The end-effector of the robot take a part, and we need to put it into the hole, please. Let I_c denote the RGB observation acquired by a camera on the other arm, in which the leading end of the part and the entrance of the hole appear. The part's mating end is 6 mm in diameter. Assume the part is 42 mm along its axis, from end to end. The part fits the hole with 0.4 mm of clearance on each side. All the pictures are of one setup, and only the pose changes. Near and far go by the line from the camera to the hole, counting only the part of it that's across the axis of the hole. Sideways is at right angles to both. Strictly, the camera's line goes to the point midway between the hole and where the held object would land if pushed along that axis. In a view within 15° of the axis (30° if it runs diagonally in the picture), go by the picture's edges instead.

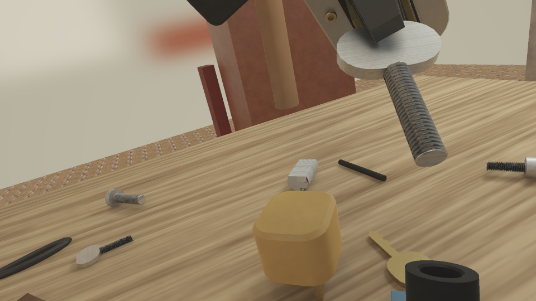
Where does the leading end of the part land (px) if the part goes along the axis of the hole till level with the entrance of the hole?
(435, 264)

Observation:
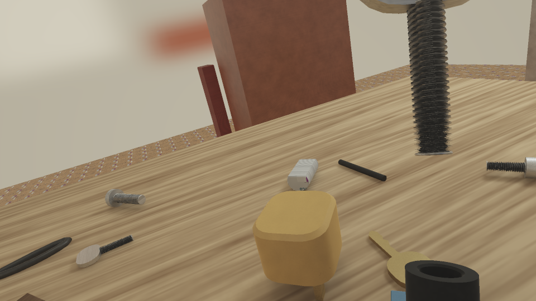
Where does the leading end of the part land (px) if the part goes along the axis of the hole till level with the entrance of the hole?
(437, 278)

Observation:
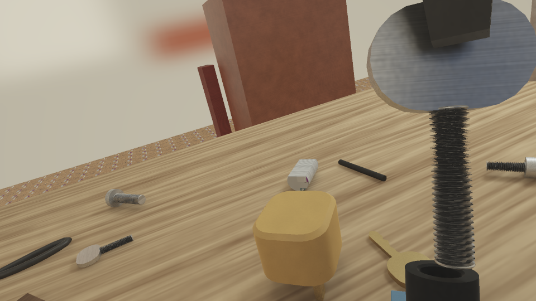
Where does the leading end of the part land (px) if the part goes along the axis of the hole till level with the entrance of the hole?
(454, 280)

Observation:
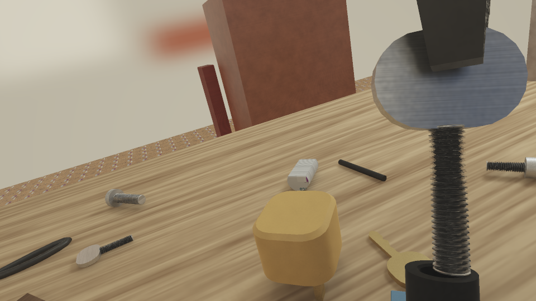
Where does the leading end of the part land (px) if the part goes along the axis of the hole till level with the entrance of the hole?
(451, 272)

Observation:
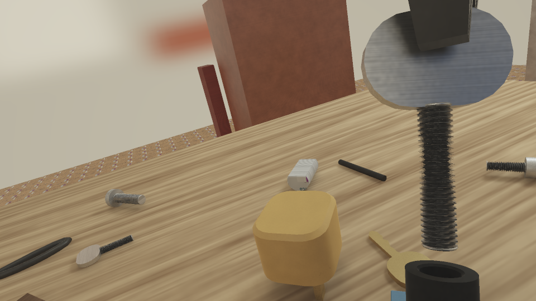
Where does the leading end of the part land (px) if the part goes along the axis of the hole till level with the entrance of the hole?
(440, 270)

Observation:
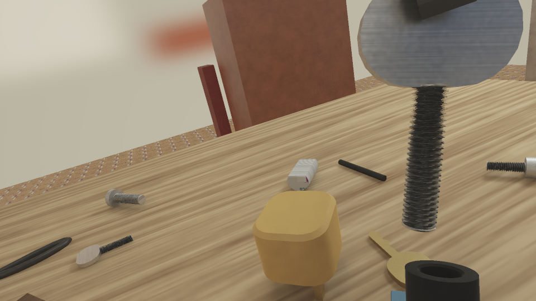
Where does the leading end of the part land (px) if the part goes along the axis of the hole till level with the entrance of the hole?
(419, 267)

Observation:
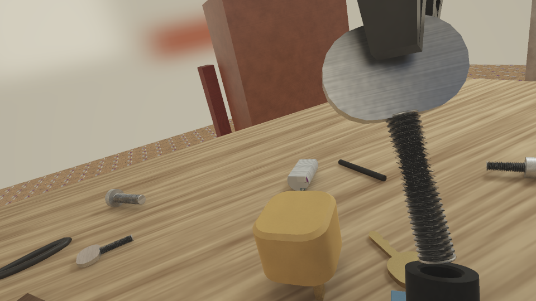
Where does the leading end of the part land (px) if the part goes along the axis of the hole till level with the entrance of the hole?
(437, 277)

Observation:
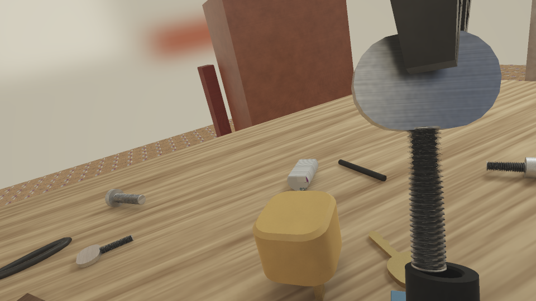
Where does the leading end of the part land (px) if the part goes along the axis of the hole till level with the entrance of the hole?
(428, 268)
